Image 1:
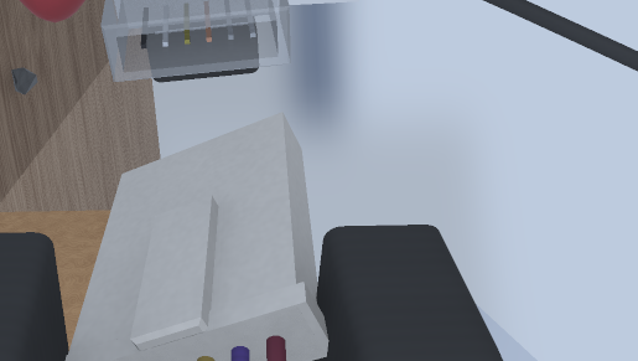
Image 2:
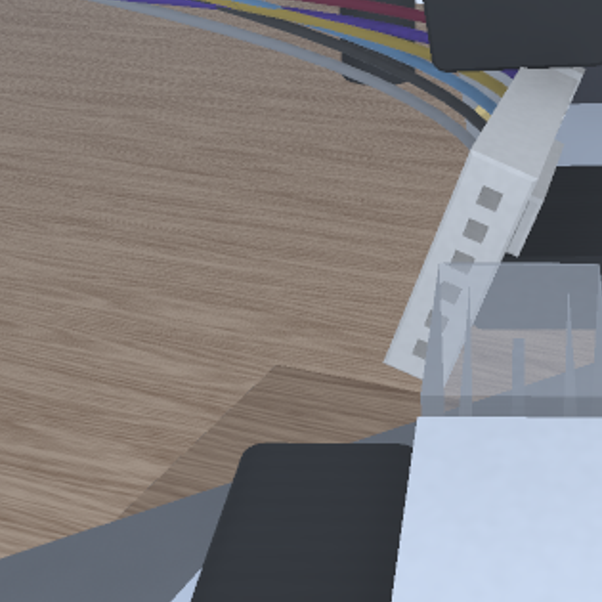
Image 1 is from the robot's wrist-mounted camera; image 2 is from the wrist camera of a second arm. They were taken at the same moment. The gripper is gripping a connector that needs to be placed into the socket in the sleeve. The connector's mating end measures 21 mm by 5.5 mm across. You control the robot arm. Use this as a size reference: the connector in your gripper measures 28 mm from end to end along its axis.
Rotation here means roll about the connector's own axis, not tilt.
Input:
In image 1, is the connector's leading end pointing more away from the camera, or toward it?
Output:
away

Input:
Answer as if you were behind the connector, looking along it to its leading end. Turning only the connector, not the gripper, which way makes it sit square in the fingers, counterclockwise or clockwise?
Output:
clockwise

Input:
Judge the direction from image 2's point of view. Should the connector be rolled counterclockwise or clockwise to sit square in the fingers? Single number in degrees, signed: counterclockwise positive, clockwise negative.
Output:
27

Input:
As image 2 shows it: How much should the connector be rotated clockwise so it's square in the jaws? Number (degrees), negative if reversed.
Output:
-27

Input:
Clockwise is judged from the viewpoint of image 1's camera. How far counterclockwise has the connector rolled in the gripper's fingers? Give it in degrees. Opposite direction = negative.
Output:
27
